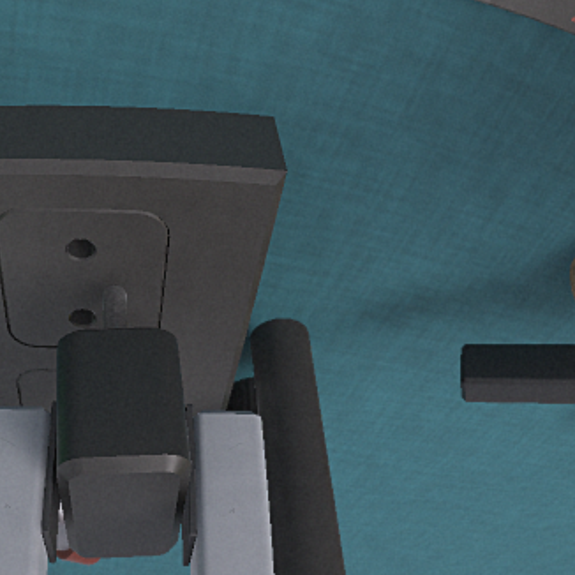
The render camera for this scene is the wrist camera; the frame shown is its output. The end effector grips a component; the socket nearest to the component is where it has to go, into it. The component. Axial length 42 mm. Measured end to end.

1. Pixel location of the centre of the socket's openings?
[81, 286]
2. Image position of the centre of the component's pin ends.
[114, 323]
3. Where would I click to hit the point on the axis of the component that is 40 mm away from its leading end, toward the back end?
[123, 507]
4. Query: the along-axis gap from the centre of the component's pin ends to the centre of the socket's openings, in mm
1.2 mm
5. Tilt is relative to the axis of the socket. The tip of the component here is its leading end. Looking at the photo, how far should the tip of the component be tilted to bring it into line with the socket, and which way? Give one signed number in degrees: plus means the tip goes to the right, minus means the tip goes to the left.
3.9°
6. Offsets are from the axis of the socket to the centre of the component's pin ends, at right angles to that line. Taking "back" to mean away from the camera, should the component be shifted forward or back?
forward
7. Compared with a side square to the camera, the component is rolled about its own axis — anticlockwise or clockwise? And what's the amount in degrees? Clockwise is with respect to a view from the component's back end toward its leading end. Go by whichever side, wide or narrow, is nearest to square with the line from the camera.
clockwise, 1.4°
